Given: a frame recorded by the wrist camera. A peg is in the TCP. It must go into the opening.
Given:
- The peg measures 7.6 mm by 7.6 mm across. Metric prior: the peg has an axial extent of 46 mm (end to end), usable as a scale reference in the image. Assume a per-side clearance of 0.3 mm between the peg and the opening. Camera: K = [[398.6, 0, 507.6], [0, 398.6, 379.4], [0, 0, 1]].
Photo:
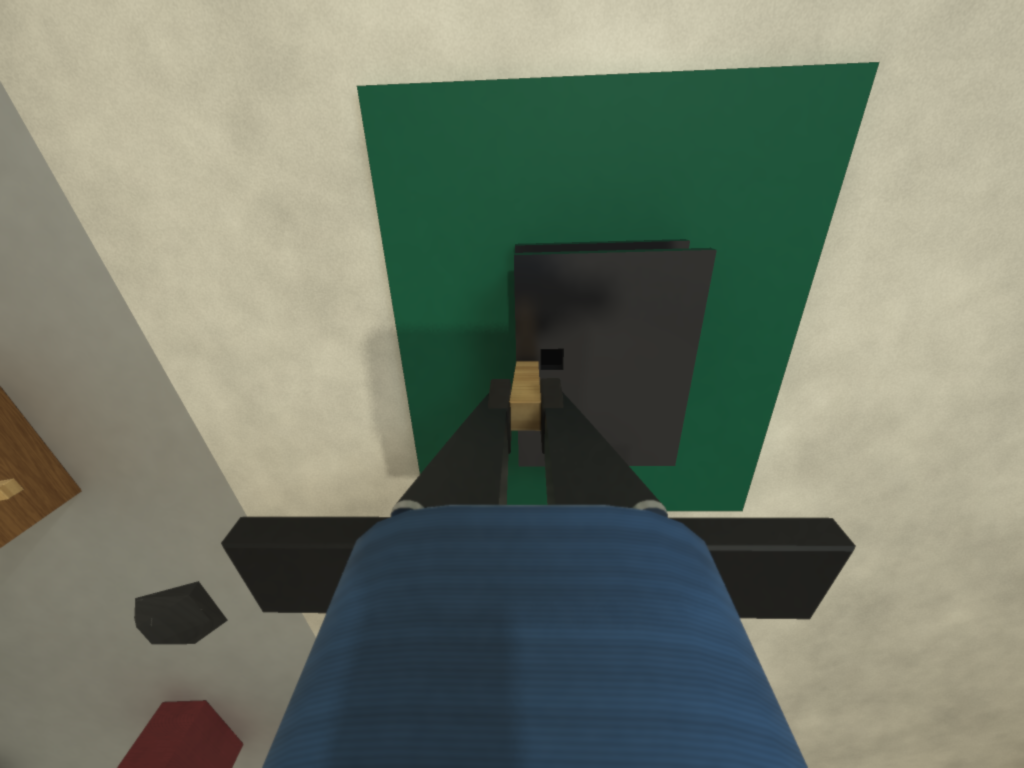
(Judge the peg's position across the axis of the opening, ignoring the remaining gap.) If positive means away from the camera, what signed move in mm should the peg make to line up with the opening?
-3 mm
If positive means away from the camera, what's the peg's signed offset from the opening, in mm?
+3 mm
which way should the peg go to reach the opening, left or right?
right
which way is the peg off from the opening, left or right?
left
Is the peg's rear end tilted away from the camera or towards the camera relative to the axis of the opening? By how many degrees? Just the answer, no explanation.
towards, 11 deg
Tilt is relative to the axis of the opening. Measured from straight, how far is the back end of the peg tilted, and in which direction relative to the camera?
11°, toward the camera
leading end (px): [527, 371]
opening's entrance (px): [552, 359]
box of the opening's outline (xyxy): [540, 348, 564, 370]
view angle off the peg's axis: 14 deg
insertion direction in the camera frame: [0.03, -0.44, 0.90]
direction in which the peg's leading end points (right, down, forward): [0.06, -0.26, 0.96]
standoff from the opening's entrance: 2 mm
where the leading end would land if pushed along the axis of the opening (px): [527, 369]
